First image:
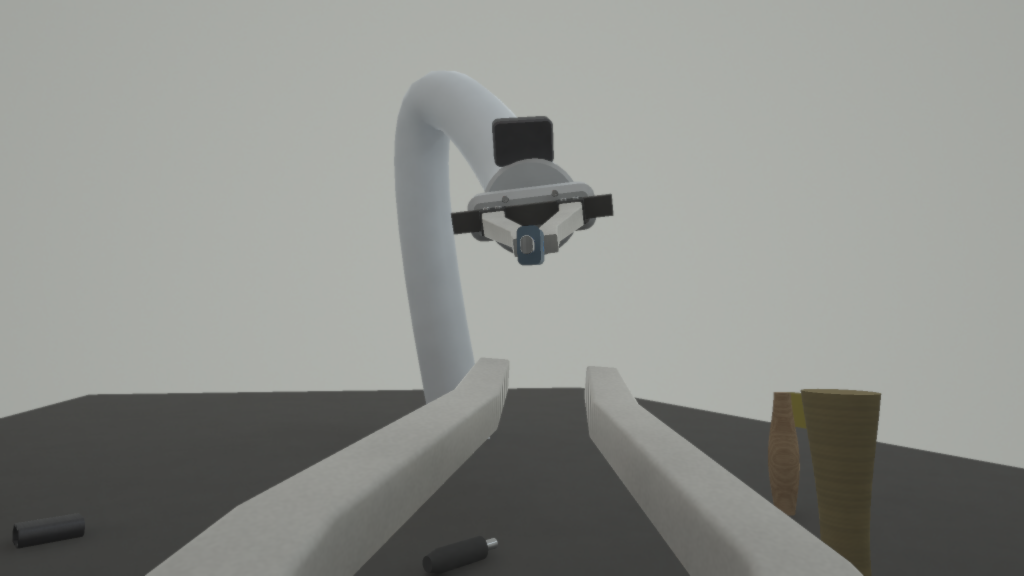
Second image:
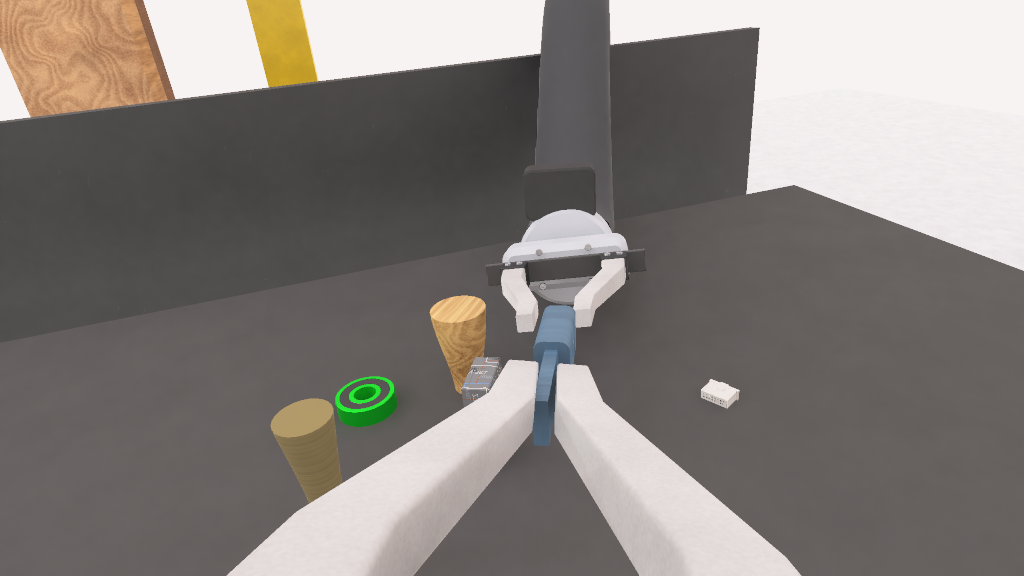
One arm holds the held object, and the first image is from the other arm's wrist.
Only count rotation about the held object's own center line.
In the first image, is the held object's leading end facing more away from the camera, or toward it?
Toward
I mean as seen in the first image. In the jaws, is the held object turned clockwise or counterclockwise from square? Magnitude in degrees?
5° clockwise
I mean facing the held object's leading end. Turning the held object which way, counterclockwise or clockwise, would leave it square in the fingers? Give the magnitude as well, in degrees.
5° counterclockwise
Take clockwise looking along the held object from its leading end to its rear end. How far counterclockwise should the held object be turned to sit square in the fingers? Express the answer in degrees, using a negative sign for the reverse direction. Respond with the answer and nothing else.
5
